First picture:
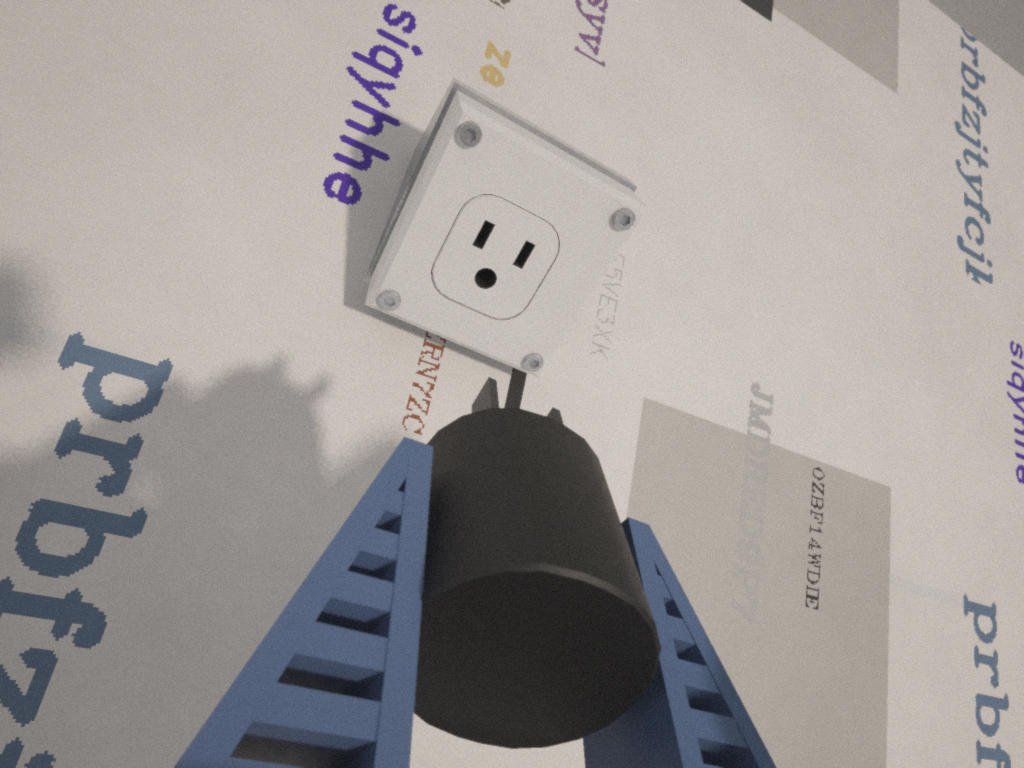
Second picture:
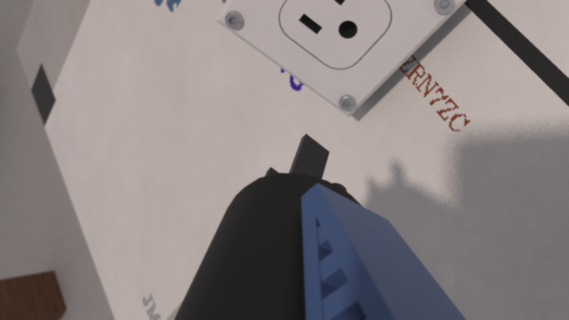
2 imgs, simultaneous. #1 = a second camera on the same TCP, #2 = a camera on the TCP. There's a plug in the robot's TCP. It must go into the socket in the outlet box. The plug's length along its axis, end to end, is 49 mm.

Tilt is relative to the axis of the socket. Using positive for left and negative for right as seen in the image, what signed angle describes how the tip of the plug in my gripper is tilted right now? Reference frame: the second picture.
-5°

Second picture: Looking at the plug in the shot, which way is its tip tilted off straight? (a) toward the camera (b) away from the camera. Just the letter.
a

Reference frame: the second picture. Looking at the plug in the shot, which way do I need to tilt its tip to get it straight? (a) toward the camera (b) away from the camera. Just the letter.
b

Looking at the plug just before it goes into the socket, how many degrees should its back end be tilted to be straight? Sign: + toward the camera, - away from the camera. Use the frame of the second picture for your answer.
+2°

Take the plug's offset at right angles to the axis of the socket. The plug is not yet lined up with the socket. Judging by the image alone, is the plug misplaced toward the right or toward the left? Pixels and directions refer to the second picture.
Toward the right

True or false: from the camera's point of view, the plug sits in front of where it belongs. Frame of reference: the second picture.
False

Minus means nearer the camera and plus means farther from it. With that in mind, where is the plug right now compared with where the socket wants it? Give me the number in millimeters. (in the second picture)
+5.3 mm
